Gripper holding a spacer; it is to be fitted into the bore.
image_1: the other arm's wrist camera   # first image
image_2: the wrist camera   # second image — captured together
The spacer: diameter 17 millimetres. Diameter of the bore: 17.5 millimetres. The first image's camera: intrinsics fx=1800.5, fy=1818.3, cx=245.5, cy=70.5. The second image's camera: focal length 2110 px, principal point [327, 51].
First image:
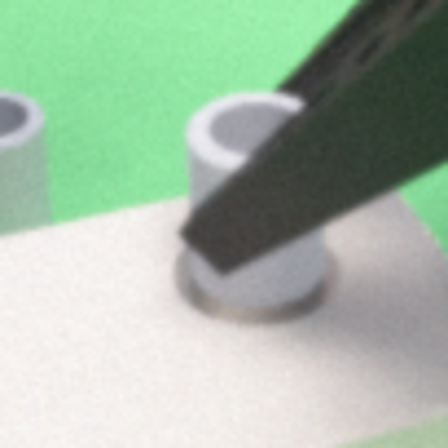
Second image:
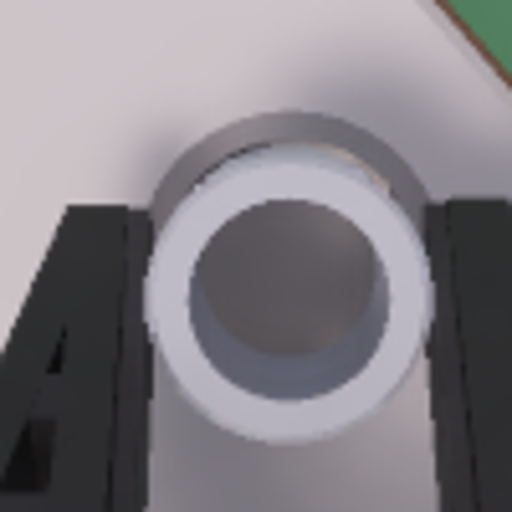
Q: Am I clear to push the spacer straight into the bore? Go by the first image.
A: Yes. It's lined up and straight, so slide it straight in.
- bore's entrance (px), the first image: [256, 271]
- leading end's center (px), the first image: [257, 264]
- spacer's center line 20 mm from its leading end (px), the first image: [256, 131]
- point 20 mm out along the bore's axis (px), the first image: [256, 139]
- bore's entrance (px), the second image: [290, 265]
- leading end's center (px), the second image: [288, 269]
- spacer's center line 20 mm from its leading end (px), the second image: [289, 299]
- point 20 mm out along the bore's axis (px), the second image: [291, 294]
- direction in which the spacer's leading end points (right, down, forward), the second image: [-0.02, 0.02, 1.00]
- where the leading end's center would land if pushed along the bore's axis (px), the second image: [288, 268]
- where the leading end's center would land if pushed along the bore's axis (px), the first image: [257, 272]
